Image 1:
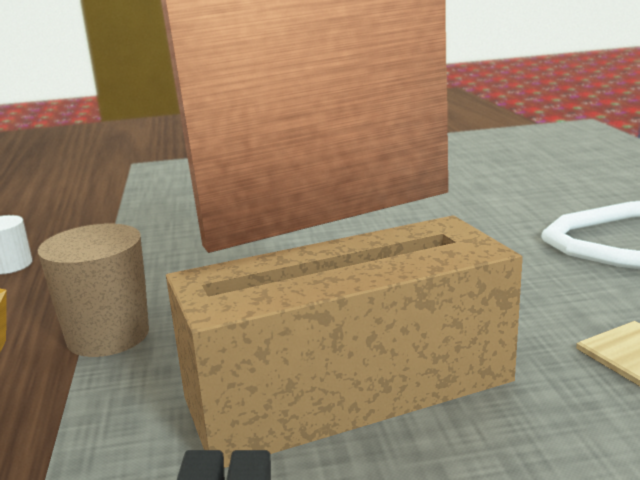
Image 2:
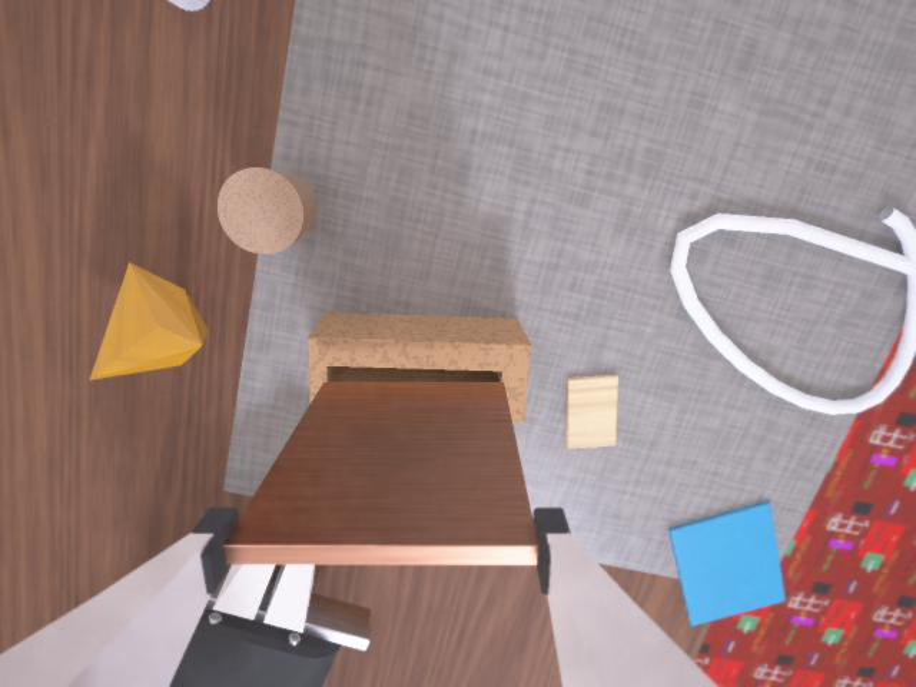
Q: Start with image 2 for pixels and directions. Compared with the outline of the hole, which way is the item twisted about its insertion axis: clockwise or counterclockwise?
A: It's twisted counterclockwise.
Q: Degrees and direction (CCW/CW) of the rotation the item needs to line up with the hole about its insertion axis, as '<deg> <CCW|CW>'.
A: 2.6 CW
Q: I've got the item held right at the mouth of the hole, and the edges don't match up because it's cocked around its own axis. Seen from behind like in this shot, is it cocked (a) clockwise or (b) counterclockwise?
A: b
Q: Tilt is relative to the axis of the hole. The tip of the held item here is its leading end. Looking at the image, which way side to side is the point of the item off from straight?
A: Right
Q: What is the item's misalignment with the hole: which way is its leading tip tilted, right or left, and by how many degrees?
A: Right, 2.0 degrees
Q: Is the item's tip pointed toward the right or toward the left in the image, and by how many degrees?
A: Toward the right, 2.0°
